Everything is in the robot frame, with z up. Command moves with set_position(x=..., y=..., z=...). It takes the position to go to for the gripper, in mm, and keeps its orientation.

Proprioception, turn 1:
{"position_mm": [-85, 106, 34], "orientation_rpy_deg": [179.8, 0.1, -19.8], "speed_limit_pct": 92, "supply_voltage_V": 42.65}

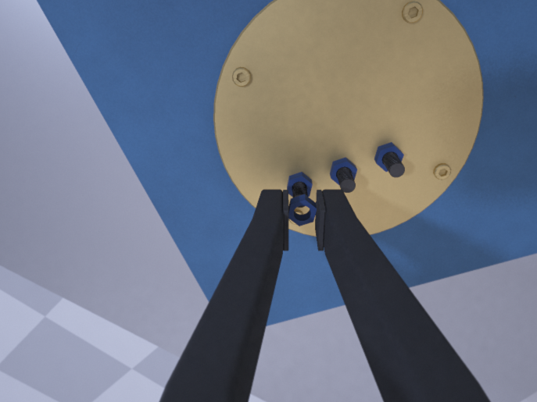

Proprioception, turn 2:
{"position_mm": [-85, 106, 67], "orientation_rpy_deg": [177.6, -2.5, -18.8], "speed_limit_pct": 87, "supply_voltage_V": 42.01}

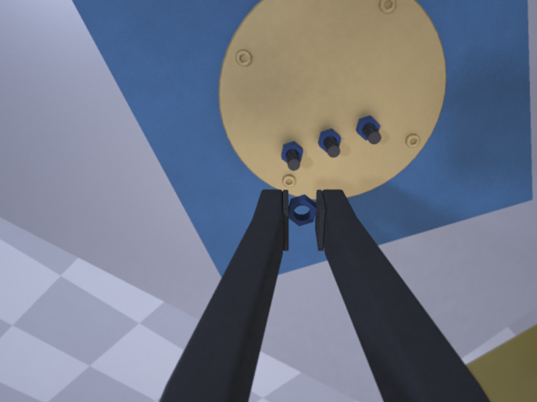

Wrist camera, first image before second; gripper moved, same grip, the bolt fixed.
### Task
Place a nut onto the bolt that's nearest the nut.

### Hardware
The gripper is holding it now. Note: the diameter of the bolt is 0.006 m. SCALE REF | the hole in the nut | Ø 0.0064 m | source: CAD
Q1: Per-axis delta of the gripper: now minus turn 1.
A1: [0, 0, 33]
